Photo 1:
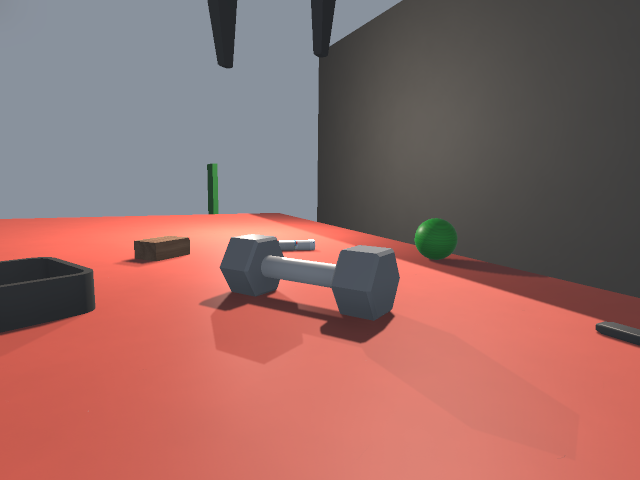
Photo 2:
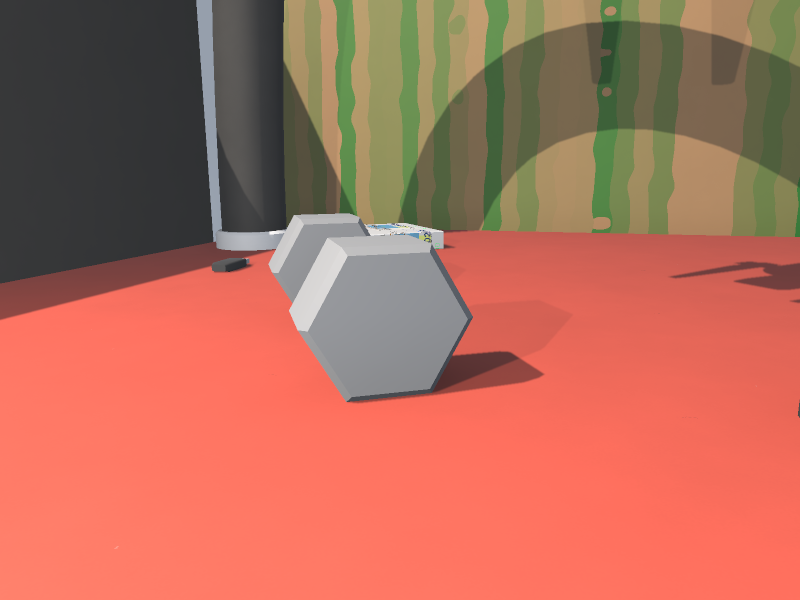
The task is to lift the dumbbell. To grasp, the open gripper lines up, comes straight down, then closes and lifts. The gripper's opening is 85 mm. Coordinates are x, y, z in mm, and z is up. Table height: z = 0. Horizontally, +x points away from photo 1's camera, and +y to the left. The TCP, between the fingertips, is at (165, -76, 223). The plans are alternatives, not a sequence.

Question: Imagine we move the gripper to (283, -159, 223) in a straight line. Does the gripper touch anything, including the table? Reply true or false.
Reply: false

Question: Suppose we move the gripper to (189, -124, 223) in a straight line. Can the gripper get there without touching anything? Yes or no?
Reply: Yes

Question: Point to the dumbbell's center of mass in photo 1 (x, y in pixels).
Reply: (305, 271)
